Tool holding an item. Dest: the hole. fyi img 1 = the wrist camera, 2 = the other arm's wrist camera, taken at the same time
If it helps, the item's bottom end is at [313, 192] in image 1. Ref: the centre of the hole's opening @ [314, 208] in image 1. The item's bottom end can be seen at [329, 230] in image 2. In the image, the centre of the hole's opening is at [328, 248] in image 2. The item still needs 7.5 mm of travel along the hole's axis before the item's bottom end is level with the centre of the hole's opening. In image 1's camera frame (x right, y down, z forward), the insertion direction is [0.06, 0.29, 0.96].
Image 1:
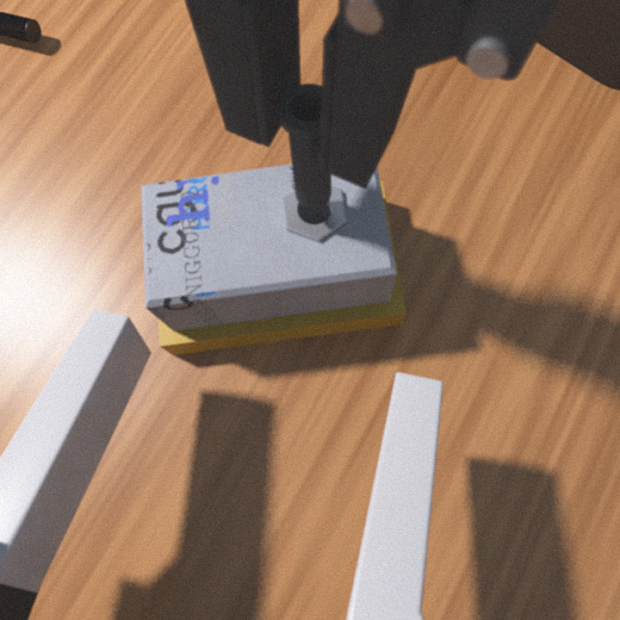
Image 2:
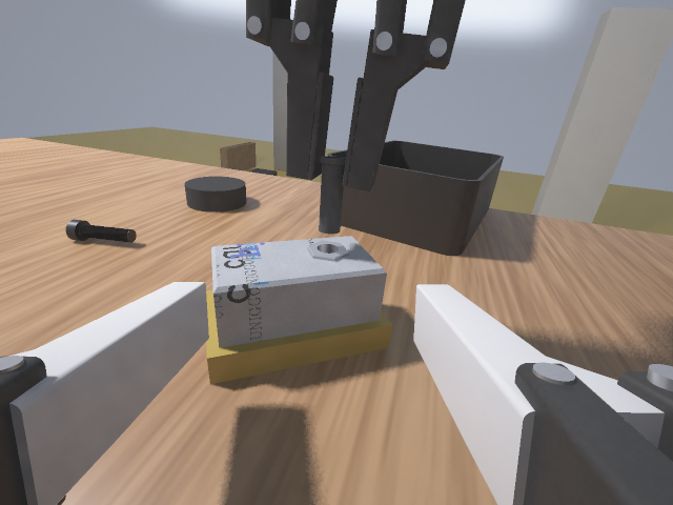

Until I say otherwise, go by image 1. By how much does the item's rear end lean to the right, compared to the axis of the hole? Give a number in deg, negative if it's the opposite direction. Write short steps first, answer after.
Tip at [313, 192]
20 mm back along its center line: [309, 133]
If it were straight, that would be at [307, 142]
The difference has a component of 3.0 px to the right
At about 5.11 px/mm, that's 3.0 / 5.11 = 0.6 mm
Its rear end leans asin(0.6 / 20) = 2° that way, so its tip points to the left
Final answer: 2
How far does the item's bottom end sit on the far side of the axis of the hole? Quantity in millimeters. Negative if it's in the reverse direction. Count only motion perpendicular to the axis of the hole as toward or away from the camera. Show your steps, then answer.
Image 1: tip at [313, 192], hole at [314, 208]
Image 2: tip at [329, 230], hole at [328, 248]
Let g be the gap along the axis, d the offset away from image 1's camera, and s the offset to the right in image 1
s ≈ 0.1 mm
In image 1 it looks 3.5 mm out along the axis: 0.46 g + 0.89 d = 3.5
In image 2 it looks 6.8 mm out along the axis: 0.9 g + 0.4 d + 0.14 s = 6.8
Solving: g = 7.5 mm, d = 0.0 mm
Final answer: 0.0
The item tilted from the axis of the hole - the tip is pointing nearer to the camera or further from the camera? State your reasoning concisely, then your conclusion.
If it were straight, the item would be seen about 29° from end-on
It's seen about 35° from end-on
Its rear end leans 35 - 29 = 6° further from the camera, so its tip points nearer to the camera
Final answer: Nearer
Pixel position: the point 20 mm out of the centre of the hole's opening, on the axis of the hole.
[309, 163]
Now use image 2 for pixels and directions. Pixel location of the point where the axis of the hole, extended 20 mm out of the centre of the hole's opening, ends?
[331, 199]
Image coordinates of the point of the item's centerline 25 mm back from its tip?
[333, 164]
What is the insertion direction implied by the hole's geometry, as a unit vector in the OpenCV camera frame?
[-0.07, 0.90, 0.44]
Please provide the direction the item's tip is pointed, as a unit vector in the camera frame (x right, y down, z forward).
[-0.07, 0.94, 0.34]
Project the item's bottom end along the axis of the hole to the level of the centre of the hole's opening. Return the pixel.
[328, 248]
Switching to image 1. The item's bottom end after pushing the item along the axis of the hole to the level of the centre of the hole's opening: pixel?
[315, 208]
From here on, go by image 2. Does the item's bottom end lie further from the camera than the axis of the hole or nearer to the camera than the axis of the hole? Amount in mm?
Further, 0.1 mm
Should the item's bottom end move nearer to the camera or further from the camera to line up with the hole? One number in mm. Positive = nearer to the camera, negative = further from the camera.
0.1
